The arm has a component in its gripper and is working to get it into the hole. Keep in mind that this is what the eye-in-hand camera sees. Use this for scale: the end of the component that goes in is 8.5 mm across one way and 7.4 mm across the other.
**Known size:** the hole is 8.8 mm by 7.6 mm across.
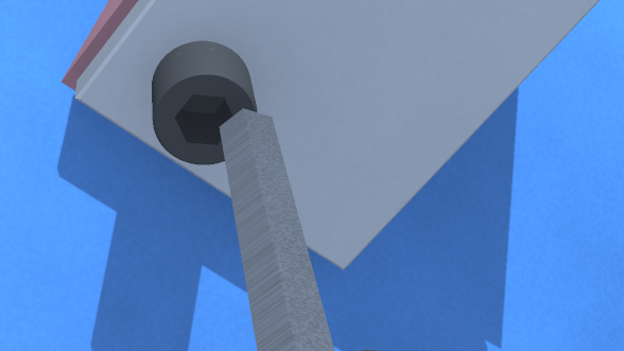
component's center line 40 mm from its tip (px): (283, 296)
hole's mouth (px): (205, 120)
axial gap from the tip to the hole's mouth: 2.6 mm
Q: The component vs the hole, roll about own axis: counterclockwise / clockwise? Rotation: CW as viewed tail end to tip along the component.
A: clockwise
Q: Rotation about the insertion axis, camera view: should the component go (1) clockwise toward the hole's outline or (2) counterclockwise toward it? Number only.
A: 2
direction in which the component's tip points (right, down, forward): [0.00, -0.42, 0.91]
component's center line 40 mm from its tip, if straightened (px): (279, 300)
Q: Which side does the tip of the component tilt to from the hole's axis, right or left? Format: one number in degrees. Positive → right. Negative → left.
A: -1
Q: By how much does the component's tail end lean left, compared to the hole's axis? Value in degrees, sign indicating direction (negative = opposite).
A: -1
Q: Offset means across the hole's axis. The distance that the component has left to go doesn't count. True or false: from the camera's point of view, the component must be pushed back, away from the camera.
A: False
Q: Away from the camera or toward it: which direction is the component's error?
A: Away from the camera.
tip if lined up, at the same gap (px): (206, 128)
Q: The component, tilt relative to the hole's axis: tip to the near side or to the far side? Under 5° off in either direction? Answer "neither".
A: neither
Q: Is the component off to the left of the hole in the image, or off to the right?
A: It's off to the right.
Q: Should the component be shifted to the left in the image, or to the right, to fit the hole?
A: It should be shifted to the left.
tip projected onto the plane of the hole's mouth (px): (246, 125)
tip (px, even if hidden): (247, 133)
